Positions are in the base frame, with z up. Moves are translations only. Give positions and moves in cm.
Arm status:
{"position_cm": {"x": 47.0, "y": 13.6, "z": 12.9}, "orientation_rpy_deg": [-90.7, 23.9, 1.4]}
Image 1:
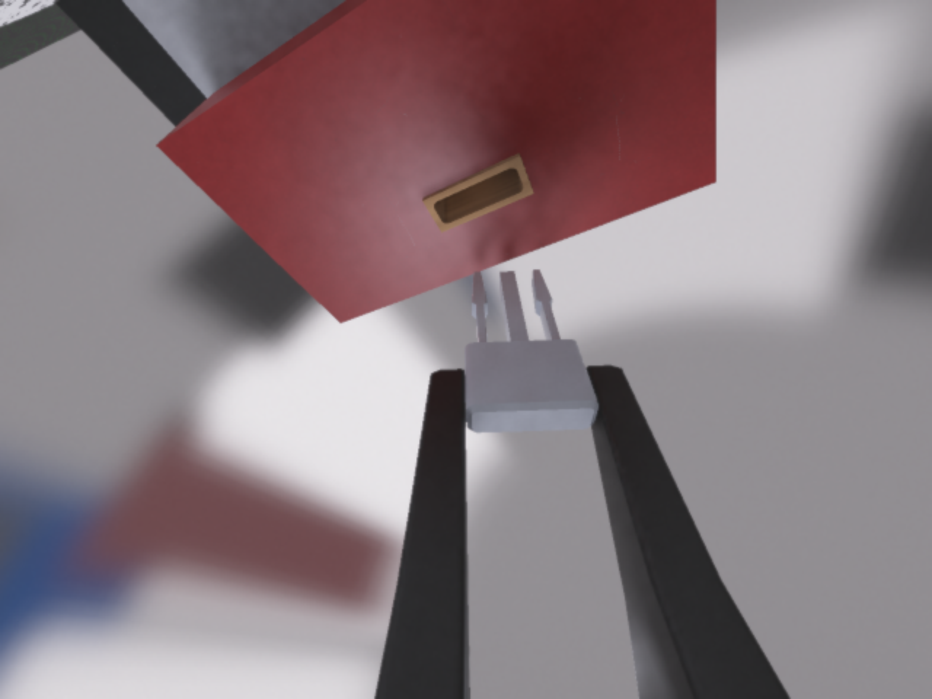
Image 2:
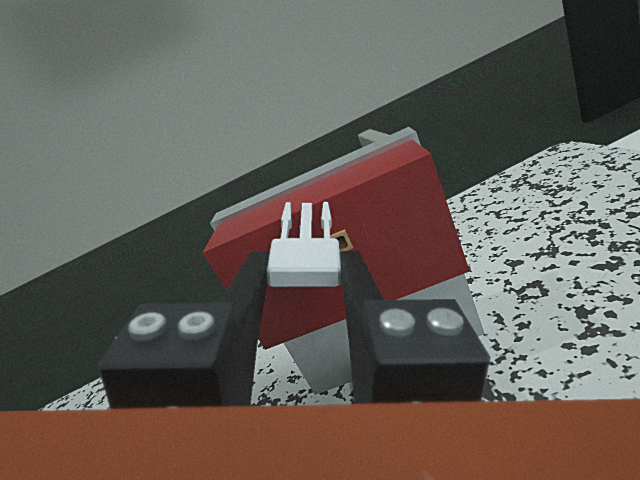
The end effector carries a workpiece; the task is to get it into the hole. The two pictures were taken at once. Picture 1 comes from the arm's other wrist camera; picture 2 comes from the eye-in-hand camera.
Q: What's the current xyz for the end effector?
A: {"x": 47.0, "y": 13.6, "z": 12.9}

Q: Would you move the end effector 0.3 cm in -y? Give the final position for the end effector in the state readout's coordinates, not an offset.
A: {"x": 47.0, "y": 13.3, "z": 12.9}
